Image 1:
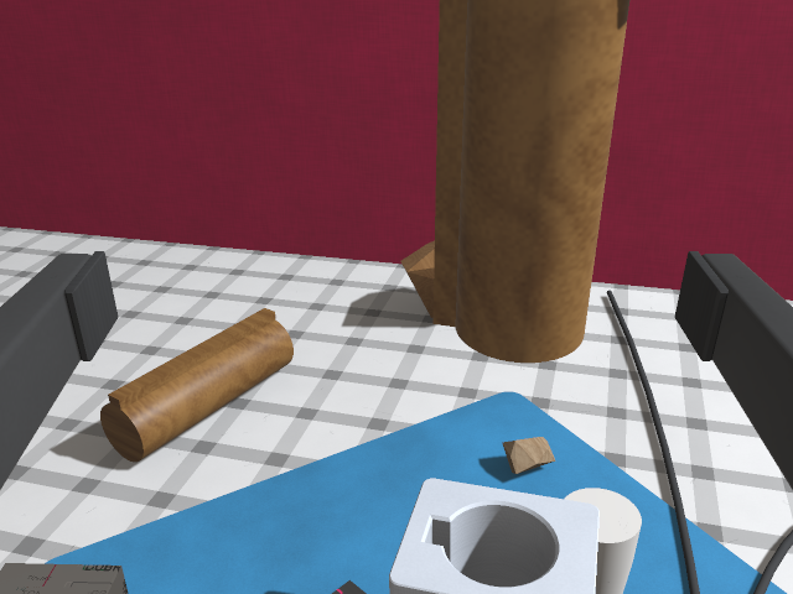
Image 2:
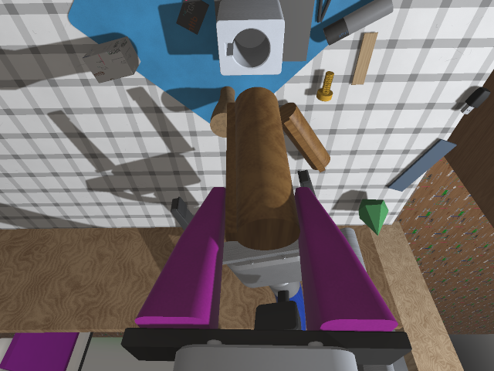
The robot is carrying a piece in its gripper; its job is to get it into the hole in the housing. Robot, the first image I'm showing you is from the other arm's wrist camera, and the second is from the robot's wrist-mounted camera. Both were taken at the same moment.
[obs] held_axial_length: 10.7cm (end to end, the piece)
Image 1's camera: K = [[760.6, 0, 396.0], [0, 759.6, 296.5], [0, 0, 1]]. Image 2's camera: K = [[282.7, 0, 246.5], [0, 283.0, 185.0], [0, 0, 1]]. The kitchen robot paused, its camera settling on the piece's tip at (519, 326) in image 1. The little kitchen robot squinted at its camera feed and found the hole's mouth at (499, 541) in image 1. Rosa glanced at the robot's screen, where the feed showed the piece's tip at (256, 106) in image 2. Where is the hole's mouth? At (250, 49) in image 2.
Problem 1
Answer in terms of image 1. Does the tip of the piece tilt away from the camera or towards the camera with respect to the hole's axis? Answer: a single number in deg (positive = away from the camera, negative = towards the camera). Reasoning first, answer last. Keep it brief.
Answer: Tip at (519, 326)
50 mm back along its center line: (535, 133)
If it were straight, that would be at (530, 130)
The difference has a component of 2.8 px towards the camera
At about 1.13 px/mm, that's 2.8 / 1.13 = 2.5 mm
Its tail end leans asin(2.5 / 50) = 3° that way, so its tip points away from the camera
So: 3
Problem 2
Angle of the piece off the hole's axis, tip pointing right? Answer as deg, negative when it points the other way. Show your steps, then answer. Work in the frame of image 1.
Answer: Tip at (519, 326)
50 mm back along its center line: (535, 133)
If it were straight, that would be at (530, 130)
The difference has a component of 5.4 px right
At about 4.59 px/mm, that's 5.4 / 4.59 = 1.2 mm
Its tail end leans asin(1.2 / 50) = 1° that way, so its tip points left
So: -1
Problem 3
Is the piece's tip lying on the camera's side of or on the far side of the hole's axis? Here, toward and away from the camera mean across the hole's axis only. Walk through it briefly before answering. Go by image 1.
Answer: Image 1: tip at (519, 326), hole at (499, 541)
Image 2: tip at (256, 106), hole at (250, 49)
Let g be the gap along the axis, d the offset away from image 1's camera, and s the offset to the right in image 1
s ≈ 2.3 mm
In image 1 it looks 51.9 mm out along the axis: 0.72 g + 0.69 d = 51.9
In image 2 it looks 38.0 mm out along the axis: 0.38 g - 0.92 d - 0.07 s = 38.0
Solving: g = 80.1 mm, d = -8.4 mm
So: camera's side
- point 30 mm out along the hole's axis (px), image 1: (503, 463)
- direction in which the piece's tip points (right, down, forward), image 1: [0.01, 0.87, 0.49]
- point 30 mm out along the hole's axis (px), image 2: (251, 64)
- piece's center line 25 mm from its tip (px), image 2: (258, 128)
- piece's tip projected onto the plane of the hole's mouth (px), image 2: (254, 58)
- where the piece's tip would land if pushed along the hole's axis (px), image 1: (505, 561)
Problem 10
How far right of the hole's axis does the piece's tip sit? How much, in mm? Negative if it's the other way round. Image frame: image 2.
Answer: 2.8
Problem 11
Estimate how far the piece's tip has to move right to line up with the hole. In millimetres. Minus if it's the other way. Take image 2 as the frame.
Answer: -2.8
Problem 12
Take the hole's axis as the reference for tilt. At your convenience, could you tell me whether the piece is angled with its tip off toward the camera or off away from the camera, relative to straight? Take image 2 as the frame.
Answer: Toward
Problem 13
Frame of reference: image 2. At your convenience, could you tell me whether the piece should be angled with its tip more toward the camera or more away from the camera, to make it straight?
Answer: Away
